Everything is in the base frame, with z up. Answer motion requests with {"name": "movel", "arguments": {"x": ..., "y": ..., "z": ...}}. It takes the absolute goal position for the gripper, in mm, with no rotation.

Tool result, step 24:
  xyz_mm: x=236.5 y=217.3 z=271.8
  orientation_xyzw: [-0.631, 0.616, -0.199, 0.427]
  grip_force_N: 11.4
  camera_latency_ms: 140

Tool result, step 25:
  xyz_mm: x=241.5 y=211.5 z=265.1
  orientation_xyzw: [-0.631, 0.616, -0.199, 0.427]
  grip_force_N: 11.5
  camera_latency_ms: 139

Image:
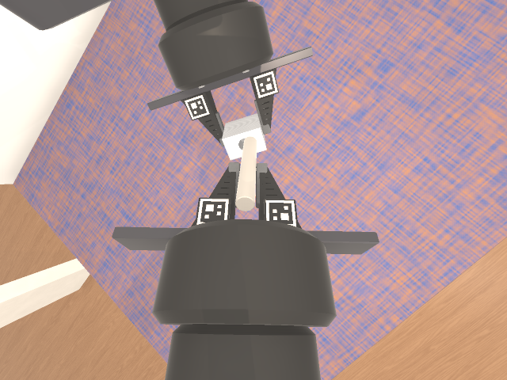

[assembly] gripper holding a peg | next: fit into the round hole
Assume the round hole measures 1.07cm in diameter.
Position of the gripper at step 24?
x=236.5 y=217.3 z=271.8
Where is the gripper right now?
x=241.5 y=211.5 z=265.1
